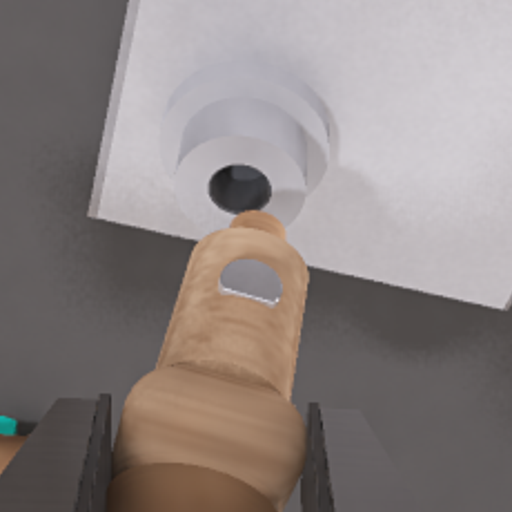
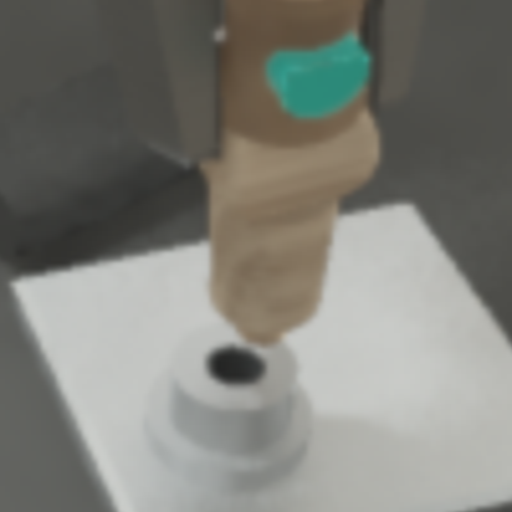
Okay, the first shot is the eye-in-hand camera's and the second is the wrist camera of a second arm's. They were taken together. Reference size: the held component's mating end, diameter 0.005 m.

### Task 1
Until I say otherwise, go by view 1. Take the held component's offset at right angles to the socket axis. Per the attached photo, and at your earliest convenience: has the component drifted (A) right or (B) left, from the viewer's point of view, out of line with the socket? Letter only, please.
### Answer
A

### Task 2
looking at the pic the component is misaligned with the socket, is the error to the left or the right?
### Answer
to the right

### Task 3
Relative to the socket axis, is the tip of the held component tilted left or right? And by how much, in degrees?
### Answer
right, 6°

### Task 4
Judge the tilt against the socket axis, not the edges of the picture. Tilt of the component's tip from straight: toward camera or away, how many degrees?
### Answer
Toward, 5°

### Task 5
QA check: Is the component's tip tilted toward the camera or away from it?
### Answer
The tip is tilted 5° toward the camera.

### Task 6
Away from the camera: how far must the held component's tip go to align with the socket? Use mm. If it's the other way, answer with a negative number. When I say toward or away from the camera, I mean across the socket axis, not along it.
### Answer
-0.6

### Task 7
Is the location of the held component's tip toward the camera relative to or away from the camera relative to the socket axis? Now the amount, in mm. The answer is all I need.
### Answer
away, 0.6 mm
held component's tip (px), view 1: (258, 230)
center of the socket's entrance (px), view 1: (239, 190)
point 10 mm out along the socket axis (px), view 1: (231, 265)
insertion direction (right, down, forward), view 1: [0.06, -0.70, 0.71]
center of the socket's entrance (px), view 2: (235, 365)
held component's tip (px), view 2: (261, 326)
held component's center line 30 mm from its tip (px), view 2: (286, 78)
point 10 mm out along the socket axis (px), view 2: (245, 284)
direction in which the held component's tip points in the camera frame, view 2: [0.05, 0.61, 0.79]
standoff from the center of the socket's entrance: 4.5 mm
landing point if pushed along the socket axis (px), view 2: (256, 363)
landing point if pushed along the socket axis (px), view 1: (261, 197)
